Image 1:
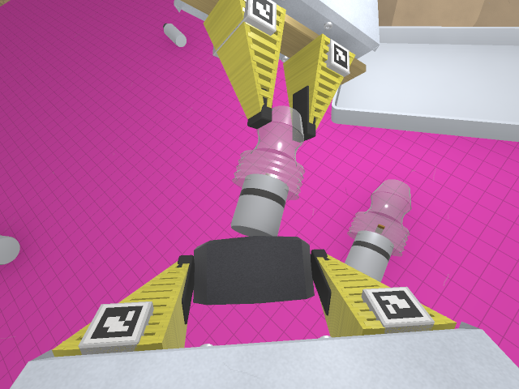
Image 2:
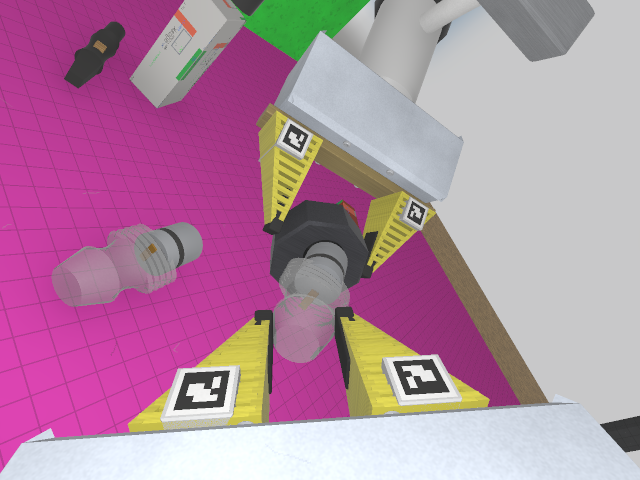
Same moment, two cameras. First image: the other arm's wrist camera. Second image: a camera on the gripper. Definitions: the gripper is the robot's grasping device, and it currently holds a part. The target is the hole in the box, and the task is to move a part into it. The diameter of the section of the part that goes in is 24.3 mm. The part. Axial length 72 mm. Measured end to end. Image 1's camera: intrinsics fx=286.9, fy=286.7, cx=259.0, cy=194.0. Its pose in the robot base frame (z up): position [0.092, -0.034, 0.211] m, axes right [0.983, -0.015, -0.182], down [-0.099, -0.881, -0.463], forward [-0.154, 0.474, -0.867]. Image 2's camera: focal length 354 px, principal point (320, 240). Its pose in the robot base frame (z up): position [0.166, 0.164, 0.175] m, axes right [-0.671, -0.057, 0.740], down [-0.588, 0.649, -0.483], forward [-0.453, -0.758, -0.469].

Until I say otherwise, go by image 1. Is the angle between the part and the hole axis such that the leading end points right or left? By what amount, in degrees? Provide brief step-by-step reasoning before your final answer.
Leading end at (253, 233)
50 mm back along its center line: (276, 148)
If it were straight, that would be at (249, 143)
The difference has a component of 27.4 px right
At about 1.79 px/mm, that's 27.4 / 1.79 = 15.3 mm
Its tail end leans asin(15.3 / 50) = 18° that way, so its leading end points left
Answer: 18° left
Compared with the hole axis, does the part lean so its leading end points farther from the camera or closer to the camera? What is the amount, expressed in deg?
3° closer
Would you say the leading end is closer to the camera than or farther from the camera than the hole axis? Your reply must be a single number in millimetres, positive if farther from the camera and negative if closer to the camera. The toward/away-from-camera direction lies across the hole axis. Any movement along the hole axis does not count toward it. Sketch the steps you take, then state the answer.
Image 1: leading end at (253, 233), hole at (254, 242)
Image 2: leading end at (326, 260), hole at (323, 257)
Let g be the gap along the axis, d the offset away from image 1's camera, and s the offset to the right in image 1
s ≈ -0.3 mm
In image 1 it looks 4.6 mm out along the axis: 0.99 g - 0.13 d = 4.6
In image 2 it looks 1.5 mm across the axis (right is positive): -0.71 d - 0.7 s = 1.5
Solving: g = 4.4 mm, d = -1.8 mm
Answer: -1.8
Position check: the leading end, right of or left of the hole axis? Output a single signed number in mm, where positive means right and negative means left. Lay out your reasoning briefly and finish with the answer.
Leading end at (253, 233), hole at (254, 242)
Gap along the axis ≈ 4.4 mm
Pushed straight in, it lands at (253, 242)
Its miss has a component of 0.6 px left
Scale that way ≈ 1.98 px/mm
Offset = 0.6 / 1.98 = 0.3 mm
Answer: -0.3
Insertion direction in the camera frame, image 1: [0.05, 0.96, -0.29]
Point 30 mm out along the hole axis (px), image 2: (329, 291)
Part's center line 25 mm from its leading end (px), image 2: (318, 282)
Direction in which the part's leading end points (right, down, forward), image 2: [0.18, -0.40, 0.90]
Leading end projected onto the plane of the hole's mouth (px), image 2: (326, 255)
